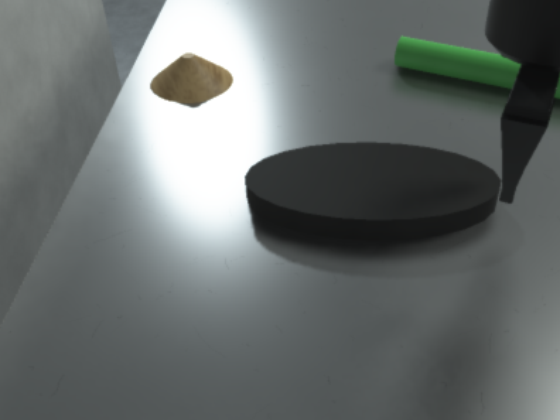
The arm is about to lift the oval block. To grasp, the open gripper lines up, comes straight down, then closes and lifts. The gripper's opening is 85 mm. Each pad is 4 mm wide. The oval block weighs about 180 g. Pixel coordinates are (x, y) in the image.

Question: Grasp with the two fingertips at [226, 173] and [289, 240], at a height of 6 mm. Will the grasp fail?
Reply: Yes.
